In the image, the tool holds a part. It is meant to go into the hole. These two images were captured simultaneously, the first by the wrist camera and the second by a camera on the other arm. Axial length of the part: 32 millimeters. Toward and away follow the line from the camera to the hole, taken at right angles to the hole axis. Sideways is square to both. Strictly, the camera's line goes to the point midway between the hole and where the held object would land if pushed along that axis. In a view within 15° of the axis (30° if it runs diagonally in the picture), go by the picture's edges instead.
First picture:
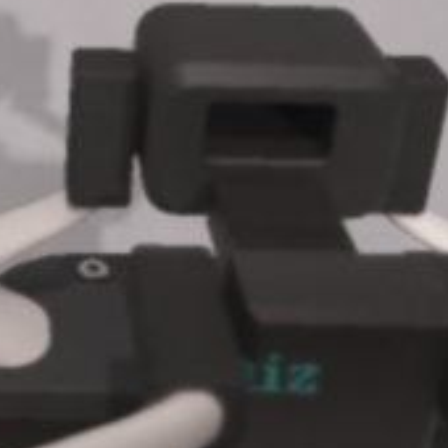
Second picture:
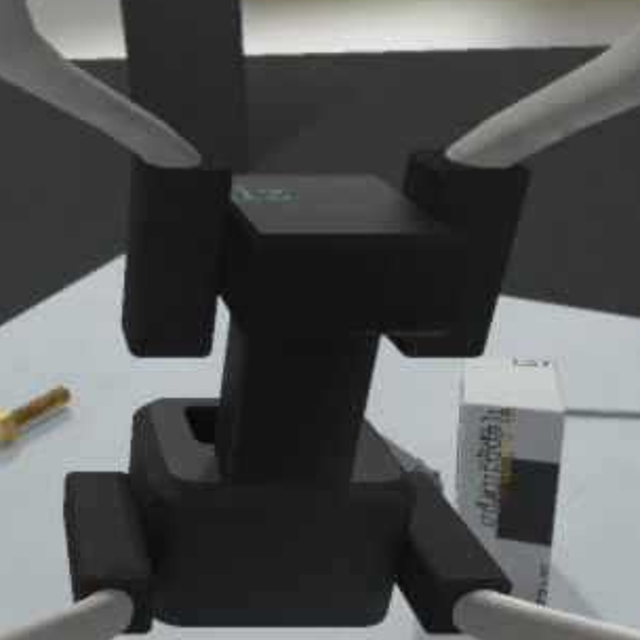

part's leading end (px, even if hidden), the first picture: (264, 202)
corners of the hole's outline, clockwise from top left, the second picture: (183, 406), (300, 406), (323, 442), (197, 442)
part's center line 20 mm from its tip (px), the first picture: (308, 313)
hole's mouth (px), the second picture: (250, 424)
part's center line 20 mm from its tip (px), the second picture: (305, 311)
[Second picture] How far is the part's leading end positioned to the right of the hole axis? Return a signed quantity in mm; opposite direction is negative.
+4
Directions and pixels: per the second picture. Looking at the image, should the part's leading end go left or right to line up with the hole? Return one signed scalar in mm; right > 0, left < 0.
-4
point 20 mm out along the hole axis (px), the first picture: (315, 234)
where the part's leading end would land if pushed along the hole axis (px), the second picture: (278, 471)
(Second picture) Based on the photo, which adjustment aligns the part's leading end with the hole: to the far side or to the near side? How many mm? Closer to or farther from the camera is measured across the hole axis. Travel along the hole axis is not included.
9 mm to the far side
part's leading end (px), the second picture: (279, 468)
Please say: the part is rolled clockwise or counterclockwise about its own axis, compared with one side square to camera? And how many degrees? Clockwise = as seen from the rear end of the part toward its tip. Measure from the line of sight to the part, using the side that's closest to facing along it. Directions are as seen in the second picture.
22.7° counterclockwise
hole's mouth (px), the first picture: (269, 133)
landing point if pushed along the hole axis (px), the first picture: (263, 200)
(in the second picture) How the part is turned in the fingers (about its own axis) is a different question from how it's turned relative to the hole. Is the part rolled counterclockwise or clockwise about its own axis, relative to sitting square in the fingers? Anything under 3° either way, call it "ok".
ok
